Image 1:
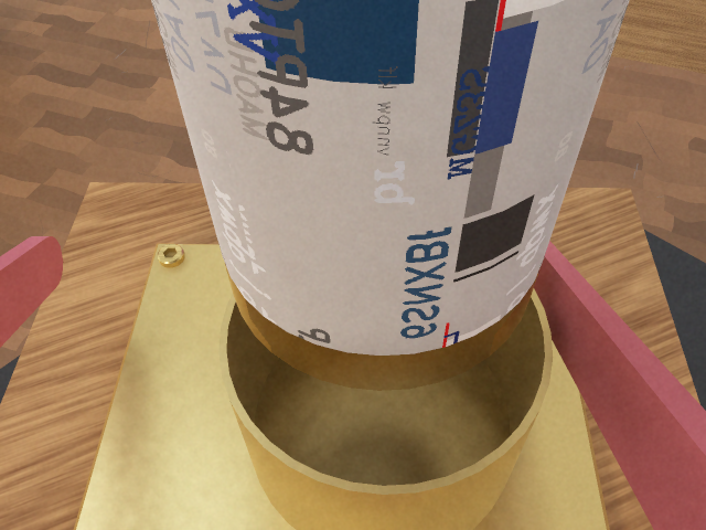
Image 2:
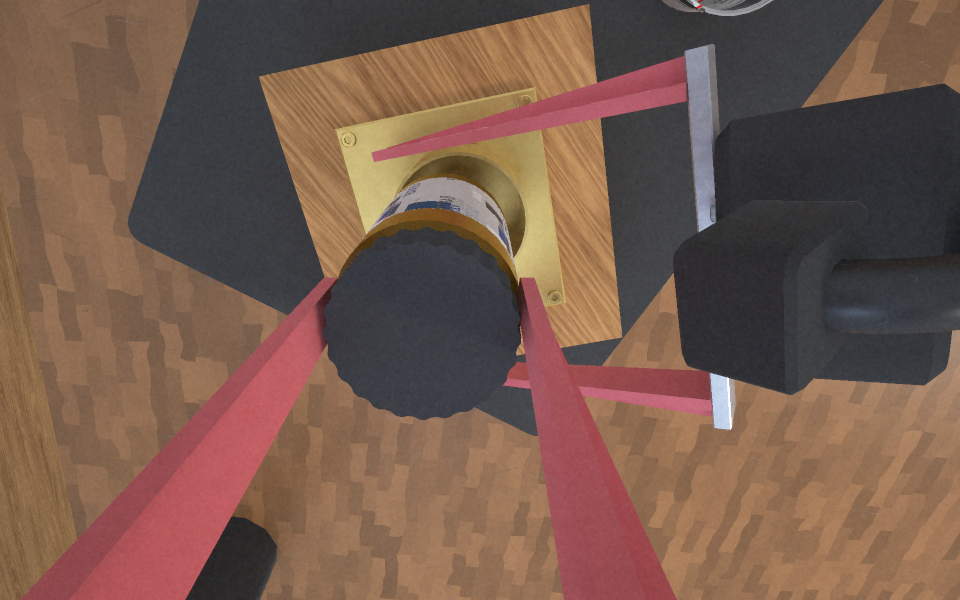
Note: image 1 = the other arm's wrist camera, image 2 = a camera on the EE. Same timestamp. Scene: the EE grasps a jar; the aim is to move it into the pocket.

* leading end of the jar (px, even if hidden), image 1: (380, 263)
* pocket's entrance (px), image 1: (384, 329)
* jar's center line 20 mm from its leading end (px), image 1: (382, 172)
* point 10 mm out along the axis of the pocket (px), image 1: (385, 294)
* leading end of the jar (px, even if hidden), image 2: (445, 235)
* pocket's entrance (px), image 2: (459, 223)
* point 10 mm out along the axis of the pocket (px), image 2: (458, 229)
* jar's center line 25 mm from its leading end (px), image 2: (441, 254)
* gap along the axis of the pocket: 11.5 mm
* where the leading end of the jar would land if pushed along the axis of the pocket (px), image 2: (447, 227)
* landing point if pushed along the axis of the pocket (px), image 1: (379, 304)
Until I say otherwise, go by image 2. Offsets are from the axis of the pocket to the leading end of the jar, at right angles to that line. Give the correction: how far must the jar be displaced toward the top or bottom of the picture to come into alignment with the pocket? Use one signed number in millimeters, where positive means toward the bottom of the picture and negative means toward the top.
-1.8 mm
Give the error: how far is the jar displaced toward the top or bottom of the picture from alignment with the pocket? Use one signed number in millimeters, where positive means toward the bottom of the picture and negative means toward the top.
+1.8 mm
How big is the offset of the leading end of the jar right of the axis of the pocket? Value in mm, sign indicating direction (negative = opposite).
-4.9
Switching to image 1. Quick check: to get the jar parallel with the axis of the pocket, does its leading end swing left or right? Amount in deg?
0°
